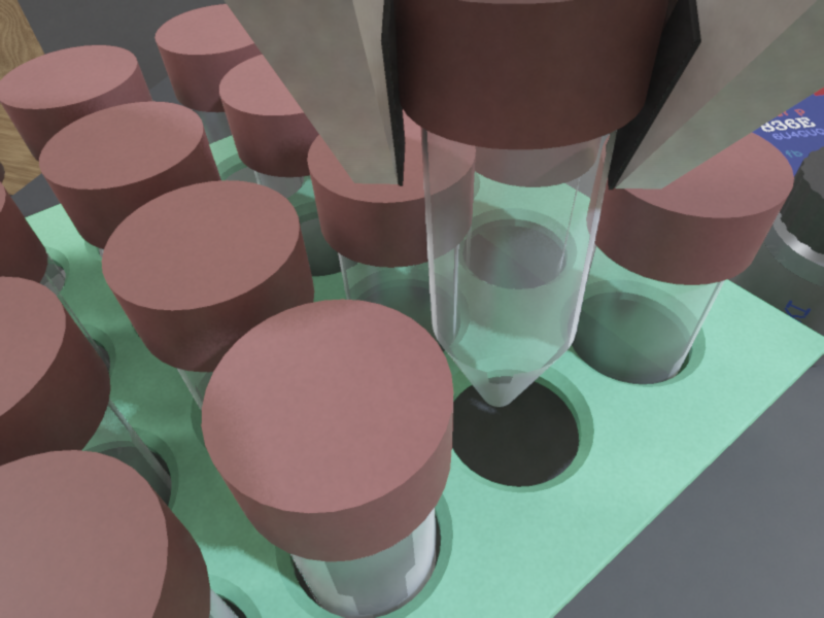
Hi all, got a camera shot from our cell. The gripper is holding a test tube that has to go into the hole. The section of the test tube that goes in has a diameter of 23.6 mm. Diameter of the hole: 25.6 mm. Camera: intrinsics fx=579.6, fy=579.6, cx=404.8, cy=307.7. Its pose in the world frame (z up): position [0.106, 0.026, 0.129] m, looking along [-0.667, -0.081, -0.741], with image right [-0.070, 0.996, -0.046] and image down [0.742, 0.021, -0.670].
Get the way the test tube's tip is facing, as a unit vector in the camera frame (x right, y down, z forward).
[0.07, 0.70, 0.71]
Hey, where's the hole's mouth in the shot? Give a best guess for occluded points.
(513, 418)
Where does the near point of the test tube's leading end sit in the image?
(495, 406)
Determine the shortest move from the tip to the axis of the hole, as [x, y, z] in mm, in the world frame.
[4.2, 2.9, 0.0]
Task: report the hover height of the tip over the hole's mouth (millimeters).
1.8 mm
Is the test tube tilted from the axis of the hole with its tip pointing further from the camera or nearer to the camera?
Nearer
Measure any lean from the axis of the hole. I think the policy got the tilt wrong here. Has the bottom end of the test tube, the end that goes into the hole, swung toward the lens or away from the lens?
toward
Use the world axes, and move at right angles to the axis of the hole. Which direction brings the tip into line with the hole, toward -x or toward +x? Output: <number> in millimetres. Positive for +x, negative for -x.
4.2
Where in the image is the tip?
(497, 393)
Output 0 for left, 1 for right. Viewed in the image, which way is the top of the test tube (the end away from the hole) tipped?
0
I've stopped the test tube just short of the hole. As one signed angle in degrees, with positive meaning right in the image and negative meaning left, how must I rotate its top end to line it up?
2°
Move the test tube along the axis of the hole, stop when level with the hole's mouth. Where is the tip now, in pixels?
(497, 399)
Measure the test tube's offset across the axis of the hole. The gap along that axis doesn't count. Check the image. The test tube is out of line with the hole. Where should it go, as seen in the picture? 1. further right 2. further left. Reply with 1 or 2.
1
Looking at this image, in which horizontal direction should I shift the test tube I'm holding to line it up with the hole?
To the right.
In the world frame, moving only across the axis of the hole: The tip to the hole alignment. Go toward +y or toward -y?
+y
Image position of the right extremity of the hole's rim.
(583, 430)
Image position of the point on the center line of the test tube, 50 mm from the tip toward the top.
(513, 166)
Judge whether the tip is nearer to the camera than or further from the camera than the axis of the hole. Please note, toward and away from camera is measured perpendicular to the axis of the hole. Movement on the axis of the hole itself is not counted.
Further
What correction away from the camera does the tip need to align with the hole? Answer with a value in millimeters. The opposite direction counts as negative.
-3.6
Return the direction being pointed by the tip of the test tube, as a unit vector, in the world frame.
[0.04, 0.03, -1.00]
